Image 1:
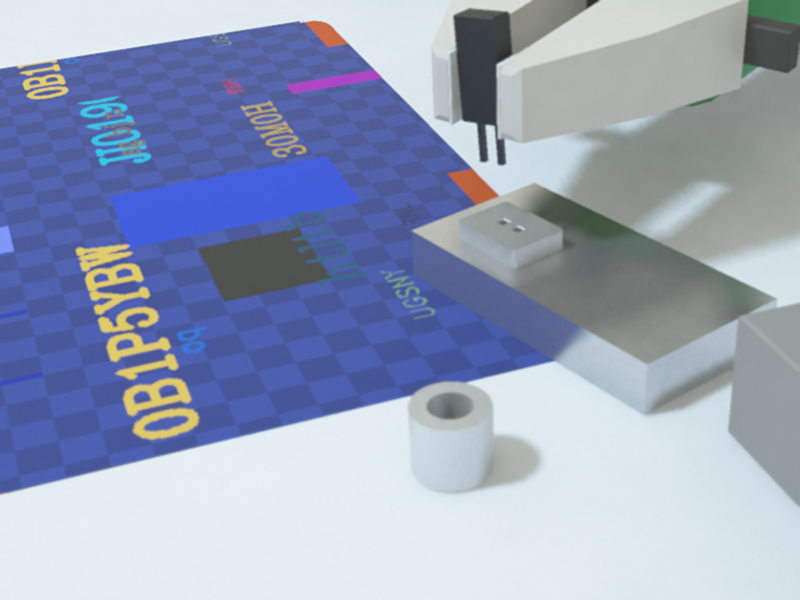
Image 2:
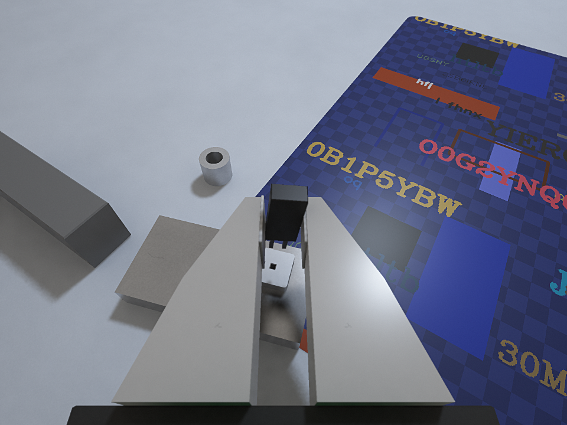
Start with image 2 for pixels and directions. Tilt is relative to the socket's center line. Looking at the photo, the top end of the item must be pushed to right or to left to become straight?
left

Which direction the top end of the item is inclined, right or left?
It is inclined to the right.

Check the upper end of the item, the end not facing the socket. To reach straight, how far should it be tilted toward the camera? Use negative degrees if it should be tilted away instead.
-2°

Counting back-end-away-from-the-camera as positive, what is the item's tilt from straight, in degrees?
-2 degrees

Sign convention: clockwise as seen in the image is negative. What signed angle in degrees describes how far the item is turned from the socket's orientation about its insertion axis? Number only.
15

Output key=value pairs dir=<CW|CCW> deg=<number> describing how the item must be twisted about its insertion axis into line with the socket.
dir=CW deg=15

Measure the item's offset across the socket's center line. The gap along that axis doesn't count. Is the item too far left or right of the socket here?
right

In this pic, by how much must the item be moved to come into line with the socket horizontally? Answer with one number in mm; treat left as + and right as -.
+4 mm
